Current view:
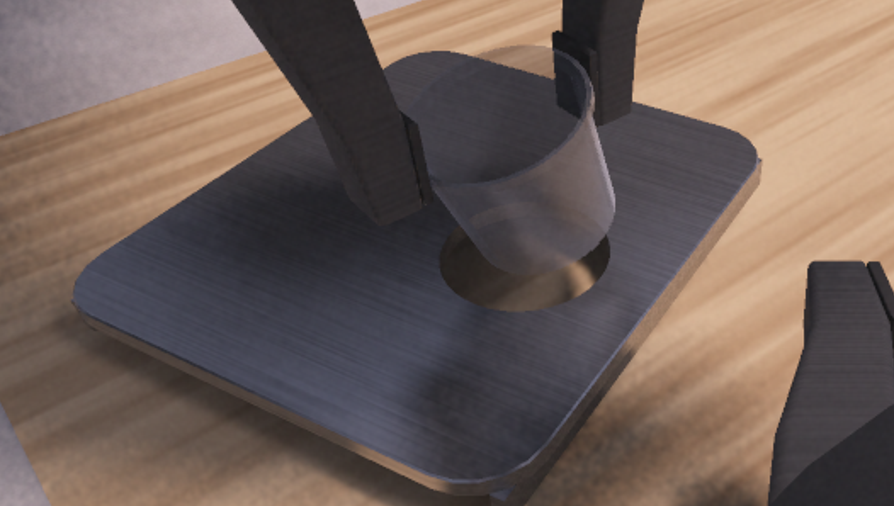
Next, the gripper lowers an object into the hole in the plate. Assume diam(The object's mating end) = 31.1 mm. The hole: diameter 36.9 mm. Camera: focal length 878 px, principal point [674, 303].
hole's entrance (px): [525, 252]
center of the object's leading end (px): [545, 216]
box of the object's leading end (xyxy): [476, 163, 615, 274]
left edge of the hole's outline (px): [439, 261]
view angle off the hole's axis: 50°
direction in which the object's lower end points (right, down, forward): [0.20, 0.57, 0.80]
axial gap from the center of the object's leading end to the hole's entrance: 7.6 mm
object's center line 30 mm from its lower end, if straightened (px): [532, 91]
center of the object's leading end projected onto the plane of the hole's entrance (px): [548, 243]
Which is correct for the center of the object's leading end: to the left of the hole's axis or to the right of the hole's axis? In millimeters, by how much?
right, 5.1 mm
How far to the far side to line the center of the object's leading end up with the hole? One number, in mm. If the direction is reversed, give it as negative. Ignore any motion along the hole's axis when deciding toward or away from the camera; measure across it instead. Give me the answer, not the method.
-2.3
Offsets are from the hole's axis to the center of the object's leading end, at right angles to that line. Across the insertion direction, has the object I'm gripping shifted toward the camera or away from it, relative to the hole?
It has shifted away from the camera.
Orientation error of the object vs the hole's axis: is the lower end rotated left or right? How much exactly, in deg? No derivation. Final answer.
right, 15°
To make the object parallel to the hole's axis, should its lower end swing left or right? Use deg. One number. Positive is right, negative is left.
-15
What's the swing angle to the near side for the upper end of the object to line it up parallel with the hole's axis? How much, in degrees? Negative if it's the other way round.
-9
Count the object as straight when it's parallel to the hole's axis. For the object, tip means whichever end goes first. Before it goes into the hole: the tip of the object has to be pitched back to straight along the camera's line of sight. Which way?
Toward the lens
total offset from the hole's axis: 5.6 mm
